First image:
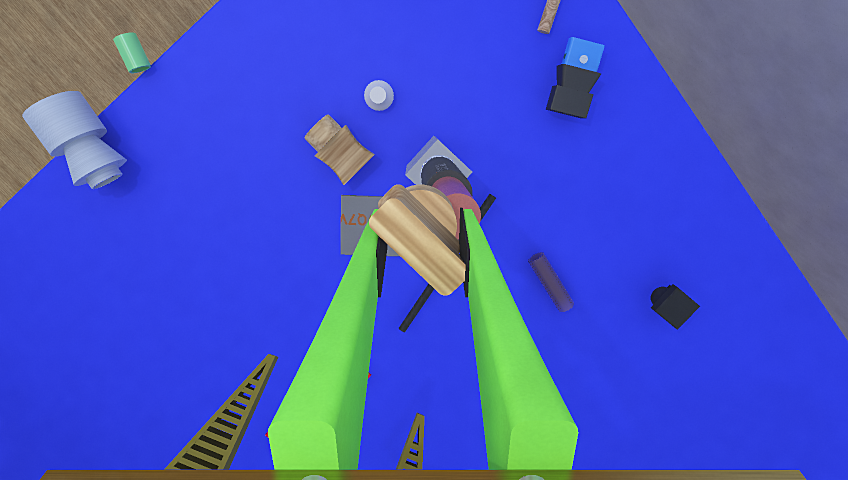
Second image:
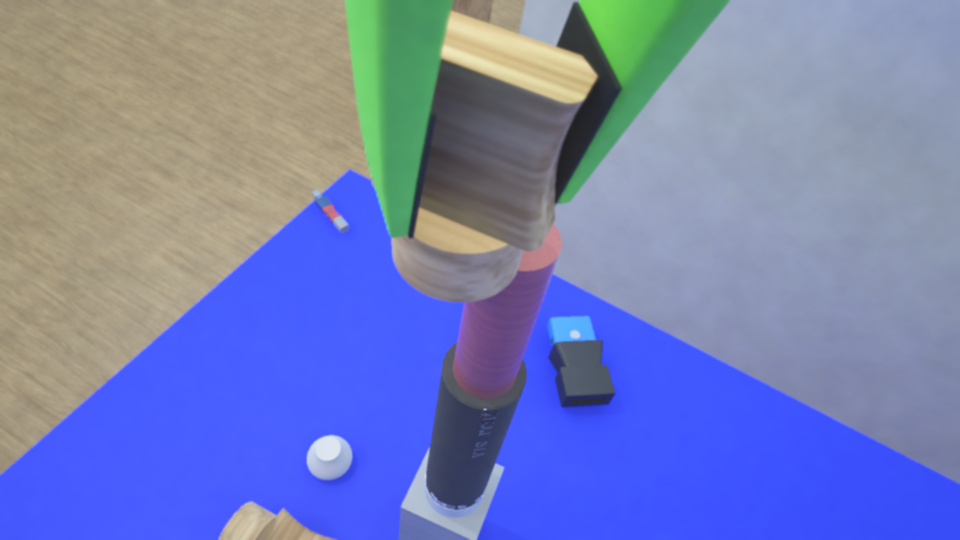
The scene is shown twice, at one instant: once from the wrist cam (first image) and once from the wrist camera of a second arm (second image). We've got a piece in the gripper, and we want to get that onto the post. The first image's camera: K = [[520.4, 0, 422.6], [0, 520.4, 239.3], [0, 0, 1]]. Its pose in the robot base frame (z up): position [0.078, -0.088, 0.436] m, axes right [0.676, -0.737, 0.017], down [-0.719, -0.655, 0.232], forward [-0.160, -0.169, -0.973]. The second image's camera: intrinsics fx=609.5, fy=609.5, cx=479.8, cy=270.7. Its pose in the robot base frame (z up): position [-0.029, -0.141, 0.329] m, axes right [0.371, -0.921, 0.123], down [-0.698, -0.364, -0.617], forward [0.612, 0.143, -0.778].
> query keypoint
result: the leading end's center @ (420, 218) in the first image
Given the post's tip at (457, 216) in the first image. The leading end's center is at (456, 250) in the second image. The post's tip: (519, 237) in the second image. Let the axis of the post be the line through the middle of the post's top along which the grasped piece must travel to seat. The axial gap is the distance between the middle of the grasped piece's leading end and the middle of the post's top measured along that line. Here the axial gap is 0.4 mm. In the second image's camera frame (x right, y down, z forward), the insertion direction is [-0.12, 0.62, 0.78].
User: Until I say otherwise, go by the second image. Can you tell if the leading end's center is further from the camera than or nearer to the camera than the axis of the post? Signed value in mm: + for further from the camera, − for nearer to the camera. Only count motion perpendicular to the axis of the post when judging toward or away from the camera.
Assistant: -7.7

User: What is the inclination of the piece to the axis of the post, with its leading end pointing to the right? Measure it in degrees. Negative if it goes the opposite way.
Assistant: 1

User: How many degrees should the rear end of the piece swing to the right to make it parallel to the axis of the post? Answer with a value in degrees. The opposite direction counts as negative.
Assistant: 1

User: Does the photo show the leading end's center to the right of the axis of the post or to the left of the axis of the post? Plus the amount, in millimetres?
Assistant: left, 12.6 mm
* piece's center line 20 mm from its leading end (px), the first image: (420, 228)
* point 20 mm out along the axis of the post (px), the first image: (461, 227)
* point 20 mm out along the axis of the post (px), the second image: (537, 168)
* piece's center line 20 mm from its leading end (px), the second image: (465, 181)
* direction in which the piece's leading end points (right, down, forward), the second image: [-0.11, 0.61, 0.78]
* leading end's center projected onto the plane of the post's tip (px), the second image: (456, 251)
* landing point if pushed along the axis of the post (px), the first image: (420, 217)
